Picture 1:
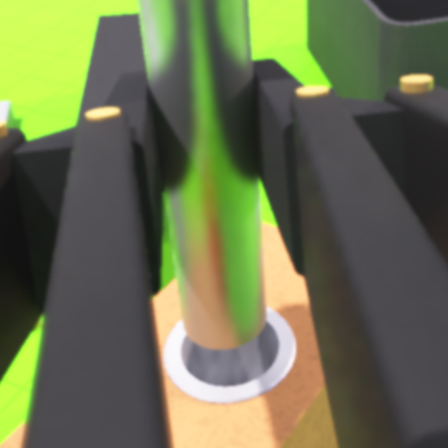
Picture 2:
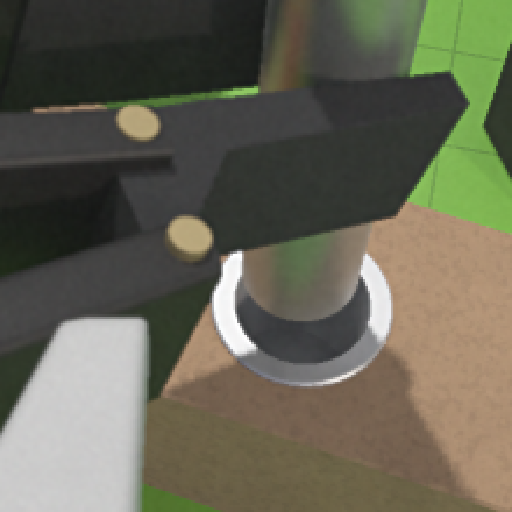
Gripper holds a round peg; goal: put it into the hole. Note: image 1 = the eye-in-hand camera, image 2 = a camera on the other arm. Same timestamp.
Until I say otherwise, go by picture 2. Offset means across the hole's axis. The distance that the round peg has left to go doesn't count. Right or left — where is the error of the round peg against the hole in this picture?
Left
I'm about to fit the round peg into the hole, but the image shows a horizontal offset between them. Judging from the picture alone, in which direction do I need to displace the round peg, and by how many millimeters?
Right, 1.3 mm.
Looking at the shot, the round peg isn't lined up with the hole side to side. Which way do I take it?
Right
